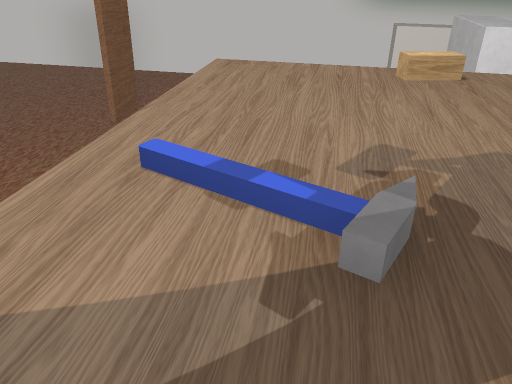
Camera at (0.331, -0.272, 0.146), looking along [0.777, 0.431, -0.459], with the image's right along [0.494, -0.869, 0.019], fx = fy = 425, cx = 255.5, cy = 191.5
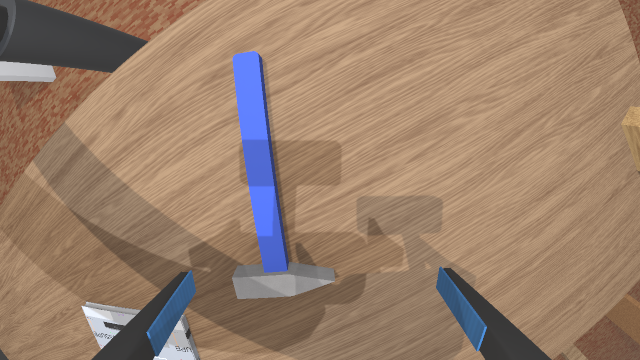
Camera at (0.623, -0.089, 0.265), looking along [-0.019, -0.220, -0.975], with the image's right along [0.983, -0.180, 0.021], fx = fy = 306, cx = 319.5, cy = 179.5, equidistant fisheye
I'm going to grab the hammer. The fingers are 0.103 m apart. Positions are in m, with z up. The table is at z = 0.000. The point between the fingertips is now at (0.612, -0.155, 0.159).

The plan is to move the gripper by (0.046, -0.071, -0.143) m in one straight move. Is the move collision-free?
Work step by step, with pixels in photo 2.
Path of the gripper's tip: (315, 284) to (377, 256)
Height above the table: 0.159 m to 0.016 m
Nothing is in the way.
Answer: Yes

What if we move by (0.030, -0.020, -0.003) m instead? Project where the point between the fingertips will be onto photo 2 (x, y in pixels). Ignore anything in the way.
(392, 304)

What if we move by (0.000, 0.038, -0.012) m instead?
(298, 188)

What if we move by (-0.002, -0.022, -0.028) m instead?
(319, 291)
